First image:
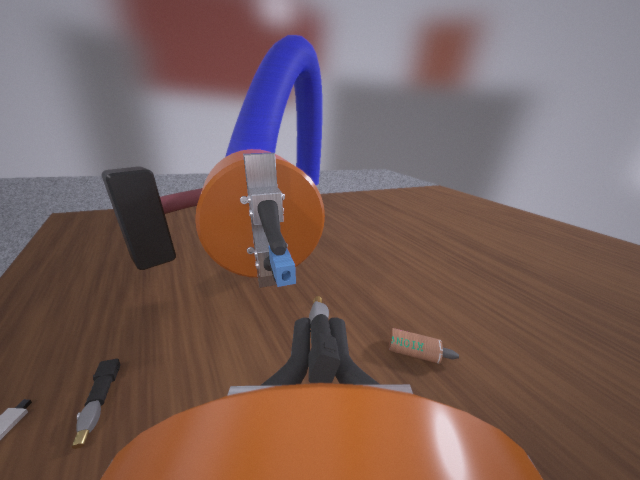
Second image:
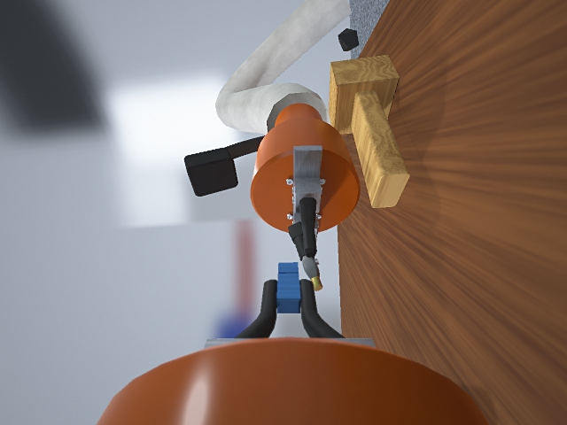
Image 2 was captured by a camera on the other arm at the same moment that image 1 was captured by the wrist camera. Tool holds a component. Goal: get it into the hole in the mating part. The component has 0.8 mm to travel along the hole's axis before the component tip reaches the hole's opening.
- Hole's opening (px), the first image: (286, 275)
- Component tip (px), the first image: (317, 300)
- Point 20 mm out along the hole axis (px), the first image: (297, 303)
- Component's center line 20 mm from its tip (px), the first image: (319, 322)
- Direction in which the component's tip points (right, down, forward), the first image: [-0.05, -0.20, 0.98]
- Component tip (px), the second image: (318, 288)
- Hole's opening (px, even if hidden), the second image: (288, 269)
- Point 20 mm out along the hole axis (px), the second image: (287, 246)
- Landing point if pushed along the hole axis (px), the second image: (318, 289)
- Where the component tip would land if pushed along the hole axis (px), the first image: (316, 299)
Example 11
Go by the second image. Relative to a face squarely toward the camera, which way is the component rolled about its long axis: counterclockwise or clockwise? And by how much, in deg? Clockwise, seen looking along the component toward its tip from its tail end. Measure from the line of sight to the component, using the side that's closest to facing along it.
Can't tell exactly from this view: somewhere between 26° clockwise and 3° counterclockwise. A closer look or another angle would help.
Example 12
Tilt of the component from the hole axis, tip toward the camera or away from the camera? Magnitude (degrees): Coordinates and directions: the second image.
Away, 16°
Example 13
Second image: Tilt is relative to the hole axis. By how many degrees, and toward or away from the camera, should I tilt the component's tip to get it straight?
16 degrees, toward the camera.
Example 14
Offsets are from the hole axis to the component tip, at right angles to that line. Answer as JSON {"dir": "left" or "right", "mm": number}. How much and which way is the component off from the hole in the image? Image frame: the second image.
{"dir": "right", "mm": 14.2}
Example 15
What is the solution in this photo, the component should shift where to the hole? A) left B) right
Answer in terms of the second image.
A
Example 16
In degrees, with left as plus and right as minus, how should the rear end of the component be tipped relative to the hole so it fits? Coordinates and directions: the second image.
-11°
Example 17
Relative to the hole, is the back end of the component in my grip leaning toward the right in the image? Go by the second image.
No
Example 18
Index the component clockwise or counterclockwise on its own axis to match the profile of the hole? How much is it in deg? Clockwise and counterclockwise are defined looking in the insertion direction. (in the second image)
Counterclockwise, 23°
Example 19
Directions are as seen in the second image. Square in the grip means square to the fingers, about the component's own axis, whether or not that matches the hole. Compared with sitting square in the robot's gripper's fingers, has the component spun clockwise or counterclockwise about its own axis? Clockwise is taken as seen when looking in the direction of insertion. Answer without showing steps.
Clockwise
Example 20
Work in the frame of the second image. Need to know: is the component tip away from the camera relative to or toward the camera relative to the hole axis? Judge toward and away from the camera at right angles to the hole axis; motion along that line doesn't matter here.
Away
